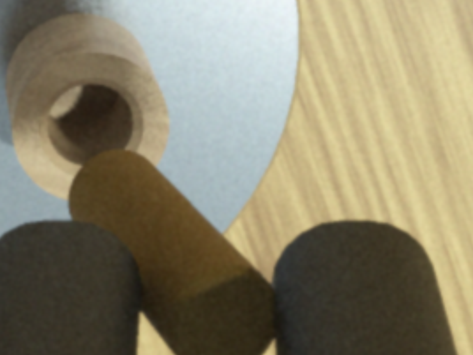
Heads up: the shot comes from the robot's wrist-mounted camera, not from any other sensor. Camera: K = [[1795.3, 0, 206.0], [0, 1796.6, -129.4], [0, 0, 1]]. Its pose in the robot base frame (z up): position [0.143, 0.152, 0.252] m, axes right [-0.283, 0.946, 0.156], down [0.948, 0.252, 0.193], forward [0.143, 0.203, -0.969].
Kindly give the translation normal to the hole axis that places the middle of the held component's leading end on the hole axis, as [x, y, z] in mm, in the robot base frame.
[2.9, 1.4, 0.0]
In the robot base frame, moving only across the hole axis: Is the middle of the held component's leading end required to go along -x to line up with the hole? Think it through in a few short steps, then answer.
Move right ≈ -0.3 mm, along [-0.52, 0.86, 0.00]
Move farther from the camera ≈ 3.2 mm, along [0.86, 0.52, 0.00]
x: -0.3 × -0.52 + 3.2 × 0.86 = 2.9 mm
Final answer: no
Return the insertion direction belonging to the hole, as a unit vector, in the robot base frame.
[0.00, 0.00, -1.00]
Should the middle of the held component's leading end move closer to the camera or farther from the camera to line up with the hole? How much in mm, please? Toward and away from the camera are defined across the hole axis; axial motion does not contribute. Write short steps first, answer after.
Leading end at [113, 194], hole at [91, 128]
Gap along the axis ≈ 27.6 mm
Pushed straight in, it lands at [86, 100]
Its miss has a component of 27.6 px closer to the camera
Scale that way ≈ 8.75 px/mm
Offset = 27.6 / 8.75 = 3.2 mm
Final answer: farther, 3.2 mm
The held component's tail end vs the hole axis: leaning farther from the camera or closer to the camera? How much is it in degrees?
0°
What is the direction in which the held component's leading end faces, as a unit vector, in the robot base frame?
[0.09, -0.15, -0.98]
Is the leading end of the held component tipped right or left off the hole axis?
left
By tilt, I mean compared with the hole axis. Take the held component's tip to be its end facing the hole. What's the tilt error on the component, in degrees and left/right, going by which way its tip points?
10° left
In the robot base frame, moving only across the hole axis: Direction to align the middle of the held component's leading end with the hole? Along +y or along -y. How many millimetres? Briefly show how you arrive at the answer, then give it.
Move right ≈ -0.3 mm, along [-0.52, 0.86, 0.00]
Move farther from the camera ≈ 3.2 mm, along [0.86, 0.52, 0.00]
y: -0.3 × 0.86 + 3.2 × 0.52 = 1.4 mm
Final answer: +y, 1.4 mm
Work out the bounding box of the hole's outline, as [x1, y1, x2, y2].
[48, 86, 134, 169]
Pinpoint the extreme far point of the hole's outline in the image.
[102, 167]
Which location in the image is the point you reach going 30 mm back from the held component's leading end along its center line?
[218, 315]
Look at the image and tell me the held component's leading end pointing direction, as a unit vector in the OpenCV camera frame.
[-0.32, -0.14, 0.94]
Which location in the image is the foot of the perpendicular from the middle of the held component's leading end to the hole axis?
[119, 226]
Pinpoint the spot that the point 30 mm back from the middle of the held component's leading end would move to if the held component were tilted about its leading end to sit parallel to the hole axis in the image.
[154, 338]
